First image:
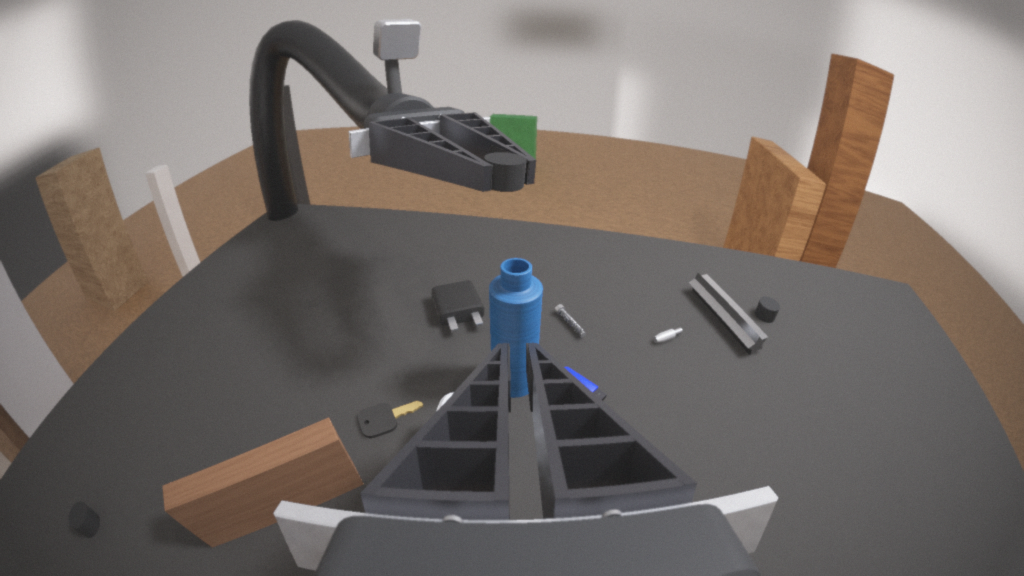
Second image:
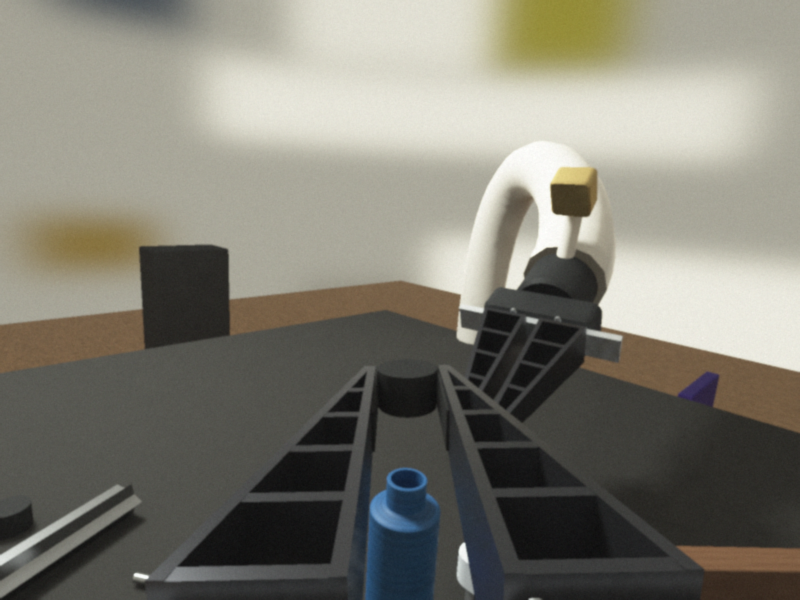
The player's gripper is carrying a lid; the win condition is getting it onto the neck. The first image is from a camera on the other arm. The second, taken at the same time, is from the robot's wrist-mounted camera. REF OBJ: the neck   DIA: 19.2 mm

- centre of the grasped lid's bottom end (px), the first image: (503, 184)
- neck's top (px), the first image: (516, 266)
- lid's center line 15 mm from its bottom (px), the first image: (505, 160)
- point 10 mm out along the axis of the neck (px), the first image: (516, 251)
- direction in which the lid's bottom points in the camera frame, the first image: [-0.08, 0.81, 0.57]
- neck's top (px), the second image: (407, 478)
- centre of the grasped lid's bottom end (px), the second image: (407, 405)
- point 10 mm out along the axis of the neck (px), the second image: (408, 459)
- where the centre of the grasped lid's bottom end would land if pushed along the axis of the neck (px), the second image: (401, 503)
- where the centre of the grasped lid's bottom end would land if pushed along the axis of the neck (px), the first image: (503, 251)
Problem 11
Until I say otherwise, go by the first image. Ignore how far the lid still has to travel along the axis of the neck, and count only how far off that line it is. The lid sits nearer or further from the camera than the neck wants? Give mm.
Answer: Further, 17.7 mm.
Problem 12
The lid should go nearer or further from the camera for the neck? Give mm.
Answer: Nearer, 17.7 mm.
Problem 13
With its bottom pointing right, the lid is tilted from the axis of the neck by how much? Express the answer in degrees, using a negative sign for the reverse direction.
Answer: -4
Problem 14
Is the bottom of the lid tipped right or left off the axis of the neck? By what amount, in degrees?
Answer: left, 4°
